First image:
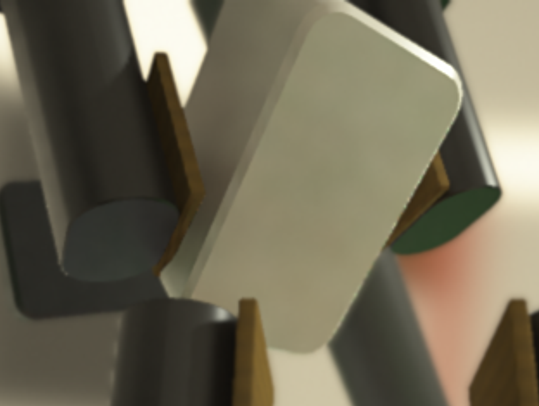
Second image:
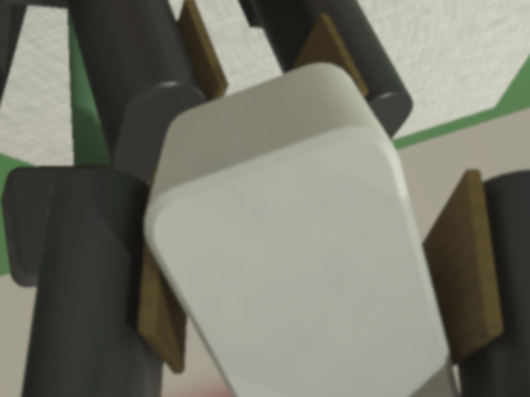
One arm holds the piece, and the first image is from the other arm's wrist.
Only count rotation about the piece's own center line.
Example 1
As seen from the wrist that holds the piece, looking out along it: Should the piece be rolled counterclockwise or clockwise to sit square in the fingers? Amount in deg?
Clockwise, 20 degrees
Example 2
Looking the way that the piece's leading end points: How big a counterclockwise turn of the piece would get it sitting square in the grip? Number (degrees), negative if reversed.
-20
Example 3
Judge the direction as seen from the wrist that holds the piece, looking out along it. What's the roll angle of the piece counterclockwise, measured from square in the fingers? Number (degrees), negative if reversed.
+20
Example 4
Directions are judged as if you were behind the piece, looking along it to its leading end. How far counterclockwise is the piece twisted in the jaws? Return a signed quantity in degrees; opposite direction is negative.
+20
